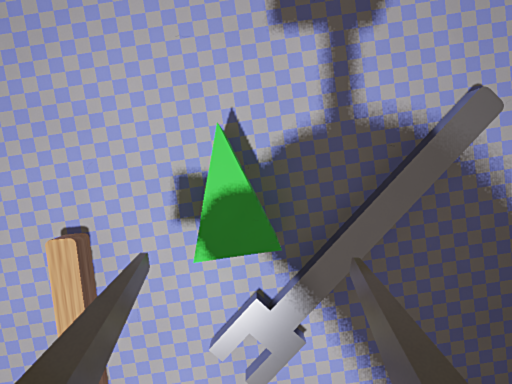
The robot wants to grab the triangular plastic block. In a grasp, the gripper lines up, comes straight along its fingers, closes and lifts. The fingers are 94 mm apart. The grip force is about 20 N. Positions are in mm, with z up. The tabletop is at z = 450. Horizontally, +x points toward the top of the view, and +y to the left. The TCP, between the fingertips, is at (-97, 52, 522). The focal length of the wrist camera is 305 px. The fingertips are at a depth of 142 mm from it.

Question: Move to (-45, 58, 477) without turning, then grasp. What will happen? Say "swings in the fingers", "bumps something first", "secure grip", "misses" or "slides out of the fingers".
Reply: secure grip

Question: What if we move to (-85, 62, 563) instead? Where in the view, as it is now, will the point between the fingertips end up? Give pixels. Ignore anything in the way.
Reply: (217, 264)

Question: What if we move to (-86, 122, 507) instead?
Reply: (113, 232)

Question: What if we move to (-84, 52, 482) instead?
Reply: (250, 220)

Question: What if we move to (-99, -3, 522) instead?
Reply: (367, 265)

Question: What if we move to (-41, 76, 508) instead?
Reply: (202, 141)

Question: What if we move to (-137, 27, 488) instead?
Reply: (293, 310)
